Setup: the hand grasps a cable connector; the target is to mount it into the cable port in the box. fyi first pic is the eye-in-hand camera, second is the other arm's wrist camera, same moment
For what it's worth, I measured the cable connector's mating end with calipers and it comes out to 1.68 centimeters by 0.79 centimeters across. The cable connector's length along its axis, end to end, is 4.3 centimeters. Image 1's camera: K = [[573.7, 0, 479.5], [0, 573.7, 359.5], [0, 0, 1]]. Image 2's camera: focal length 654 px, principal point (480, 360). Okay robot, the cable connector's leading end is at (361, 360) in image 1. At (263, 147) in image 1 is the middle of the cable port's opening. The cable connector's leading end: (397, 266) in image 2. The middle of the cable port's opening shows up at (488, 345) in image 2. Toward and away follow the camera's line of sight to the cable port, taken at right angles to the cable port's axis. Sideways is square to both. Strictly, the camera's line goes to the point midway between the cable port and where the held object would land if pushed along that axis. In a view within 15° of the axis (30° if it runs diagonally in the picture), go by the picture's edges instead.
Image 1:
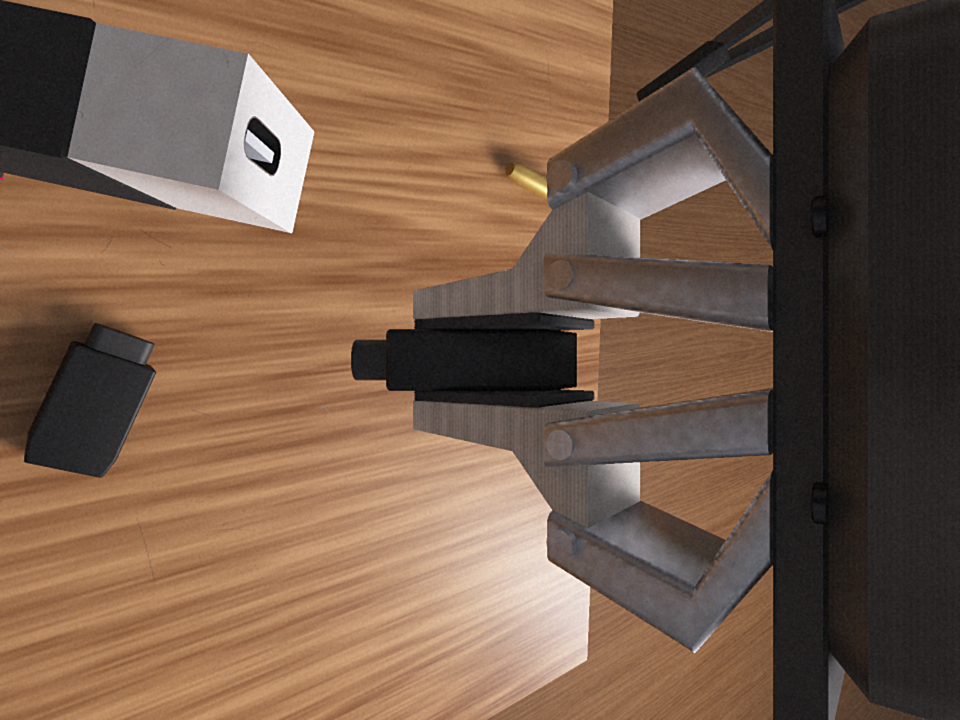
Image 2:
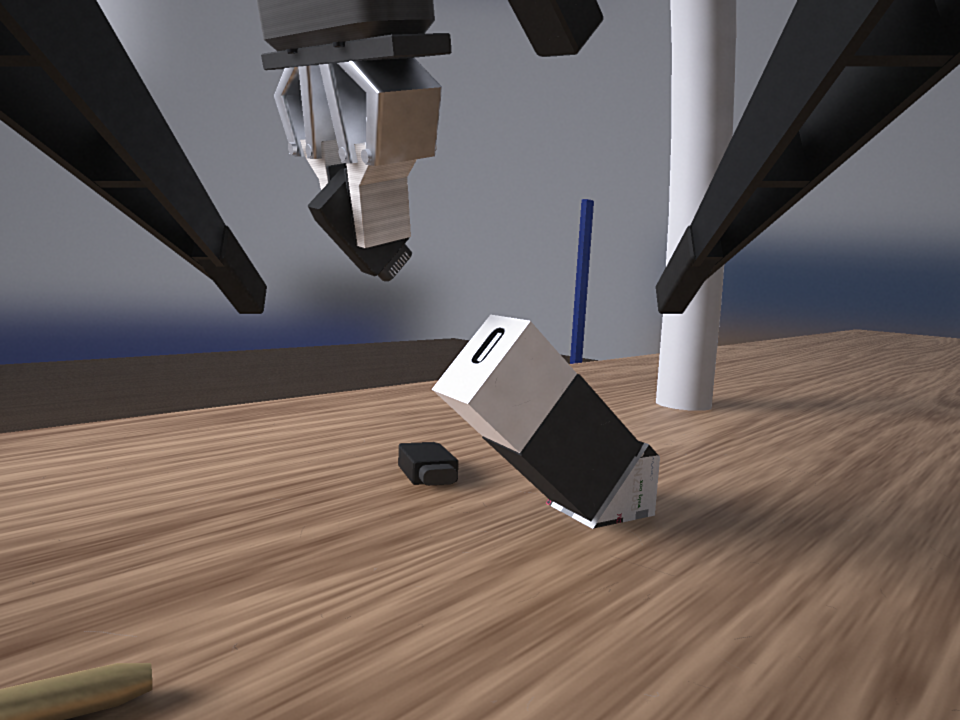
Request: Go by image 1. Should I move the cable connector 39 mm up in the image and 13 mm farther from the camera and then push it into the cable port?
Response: Not yet. Swing the cable connector's tail end 12.5° down in the image, pivoting on its leading end. Then make that move, and guide it straight in.
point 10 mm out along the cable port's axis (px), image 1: (307, 157)
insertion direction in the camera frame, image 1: [-0.97, -0.22, 0.05]
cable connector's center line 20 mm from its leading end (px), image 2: (367, 231)
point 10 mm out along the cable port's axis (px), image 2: (471, 328)
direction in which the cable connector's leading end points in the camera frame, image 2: [0.49, 0.57, 0.66]
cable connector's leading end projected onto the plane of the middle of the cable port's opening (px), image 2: (449, 319)
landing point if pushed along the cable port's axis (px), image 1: (205, 324)
